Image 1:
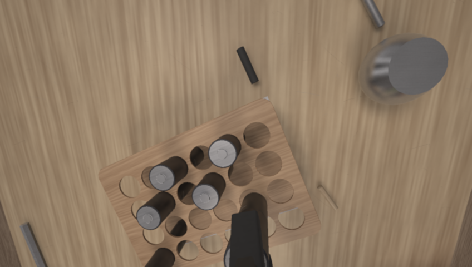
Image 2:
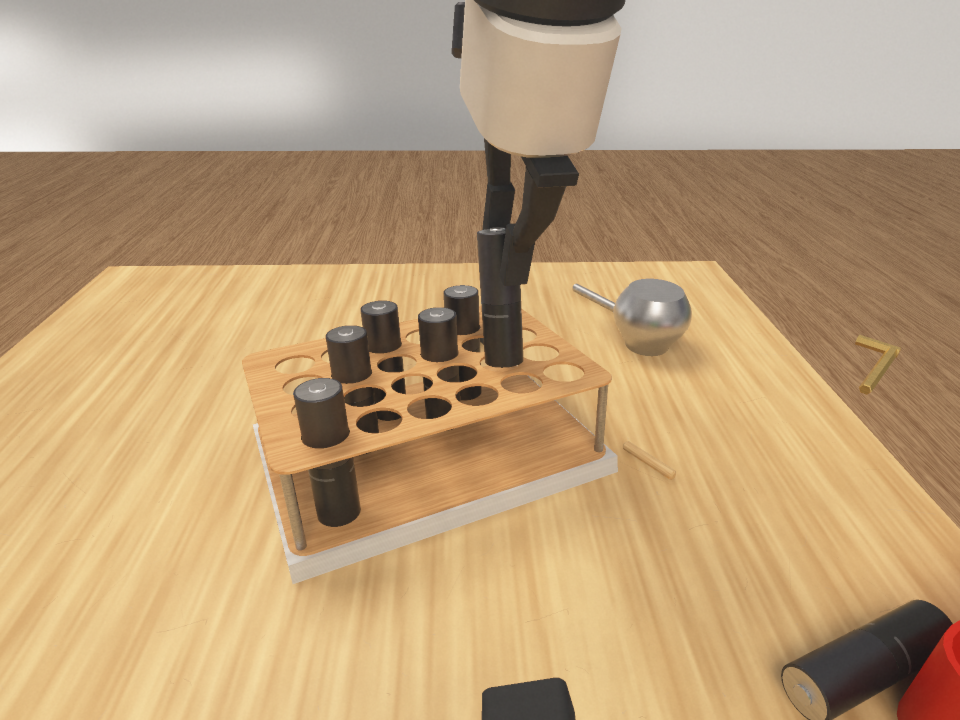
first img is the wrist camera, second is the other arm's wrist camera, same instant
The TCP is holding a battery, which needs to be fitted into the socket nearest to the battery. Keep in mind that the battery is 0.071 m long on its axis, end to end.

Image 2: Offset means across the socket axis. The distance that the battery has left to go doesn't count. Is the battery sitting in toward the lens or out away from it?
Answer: in

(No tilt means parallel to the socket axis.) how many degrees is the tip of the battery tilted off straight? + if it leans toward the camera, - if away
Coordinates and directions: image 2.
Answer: +8°

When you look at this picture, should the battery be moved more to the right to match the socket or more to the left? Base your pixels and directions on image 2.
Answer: left

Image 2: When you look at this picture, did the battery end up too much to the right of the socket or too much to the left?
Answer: right

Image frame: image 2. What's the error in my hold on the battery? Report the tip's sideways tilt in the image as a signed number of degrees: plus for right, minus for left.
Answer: 2°
